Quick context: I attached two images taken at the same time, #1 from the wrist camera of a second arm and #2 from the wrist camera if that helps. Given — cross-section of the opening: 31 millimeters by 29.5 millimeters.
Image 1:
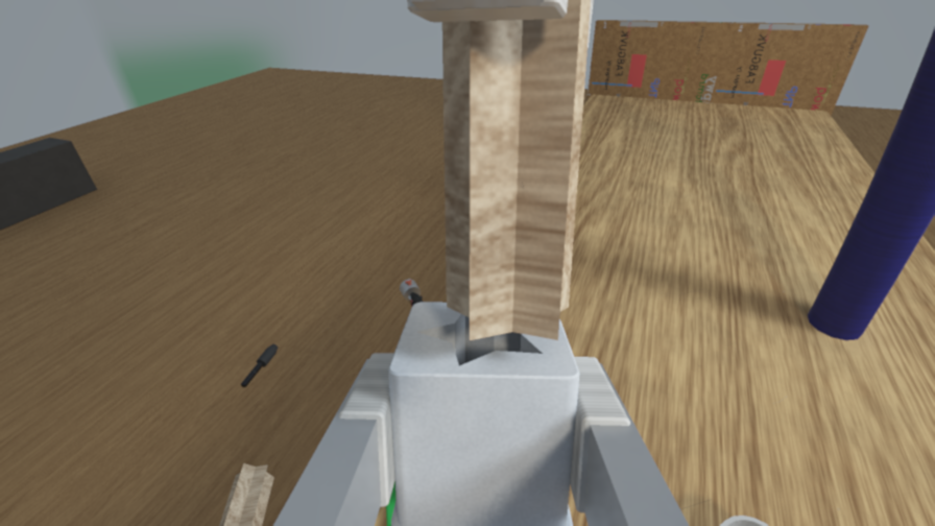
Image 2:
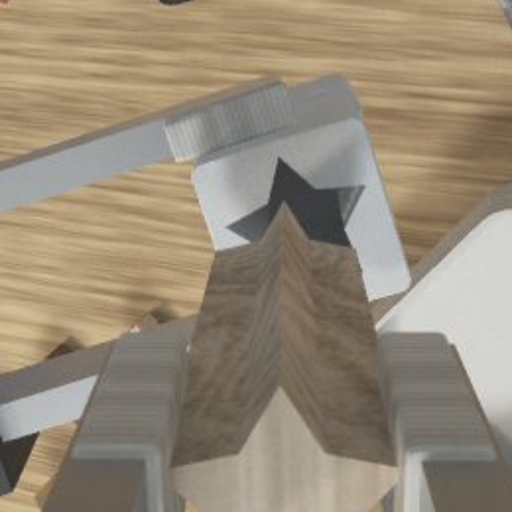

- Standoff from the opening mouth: 7 mm
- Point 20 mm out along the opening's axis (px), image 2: (303, 259)
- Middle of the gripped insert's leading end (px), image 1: (509, 315)
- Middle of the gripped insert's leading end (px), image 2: (285, 271)
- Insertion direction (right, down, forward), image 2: [0.04, -0.19, 0.98]
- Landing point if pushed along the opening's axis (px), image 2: (286, 259)
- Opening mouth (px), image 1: (483, 333)
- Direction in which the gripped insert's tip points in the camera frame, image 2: [0.04, -0.19, 0.98]
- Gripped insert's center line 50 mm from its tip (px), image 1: (516, 74)
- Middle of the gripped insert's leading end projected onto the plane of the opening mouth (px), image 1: (508, 343)
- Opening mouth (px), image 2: (301, 228)
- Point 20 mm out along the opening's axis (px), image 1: (484, 253)

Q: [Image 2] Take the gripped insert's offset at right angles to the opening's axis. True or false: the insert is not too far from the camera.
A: False

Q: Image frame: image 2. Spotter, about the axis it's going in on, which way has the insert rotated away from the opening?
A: Clockwise

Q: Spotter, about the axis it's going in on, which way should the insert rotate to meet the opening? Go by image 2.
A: Counterclockwise
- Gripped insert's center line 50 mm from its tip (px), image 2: (284, 386)
